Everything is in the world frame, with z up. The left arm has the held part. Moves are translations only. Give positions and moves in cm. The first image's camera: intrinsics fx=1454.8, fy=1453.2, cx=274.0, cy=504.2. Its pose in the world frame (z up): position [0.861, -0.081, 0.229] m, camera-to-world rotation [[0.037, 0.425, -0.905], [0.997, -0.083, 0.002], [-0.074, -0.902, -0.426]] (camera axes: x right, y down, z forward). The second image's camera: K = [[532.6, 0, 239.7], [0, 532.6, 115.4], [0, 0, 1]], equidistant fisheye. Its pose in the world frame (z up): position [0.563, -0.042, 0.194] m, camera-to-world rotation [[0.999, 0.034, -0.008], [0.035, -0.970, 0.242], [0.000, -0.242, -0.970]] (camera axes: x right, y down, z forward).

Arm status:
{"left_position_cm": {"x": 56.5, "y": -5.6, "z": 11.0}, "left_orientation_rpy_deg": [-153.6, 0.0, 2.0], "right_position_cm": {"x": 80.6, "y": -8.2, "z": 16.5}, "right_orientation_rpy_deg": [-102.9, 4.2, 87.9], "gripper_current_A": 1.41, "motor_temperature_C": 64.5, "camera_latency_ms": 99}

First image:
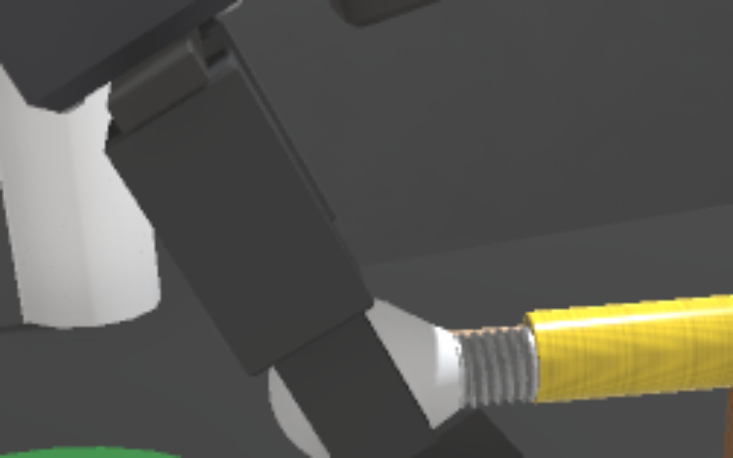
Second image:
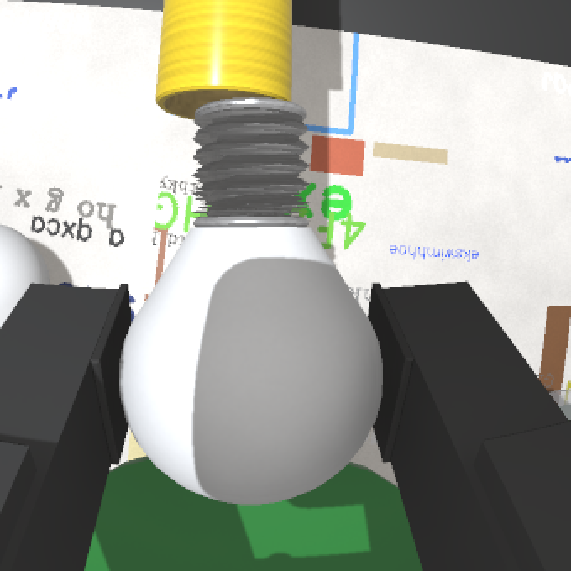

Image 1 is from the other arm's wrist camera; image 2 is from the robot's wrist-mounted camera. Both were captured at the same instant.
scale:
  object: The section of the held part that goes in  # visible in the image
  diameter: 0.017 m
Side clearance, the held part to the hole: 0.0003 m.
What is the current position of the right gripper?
{"x": 80.6, "y": -8.2, "z": 16.5}
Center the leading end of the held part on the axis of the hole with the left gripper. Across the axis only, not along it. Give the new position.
{"x": 56.1, "y": -5.6, "z": 11.0}
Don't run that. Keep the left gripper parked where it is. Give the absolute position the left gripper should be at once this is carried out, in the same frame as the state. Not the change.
{"x": 56.5, "y": -5.6, "z": 11.0}
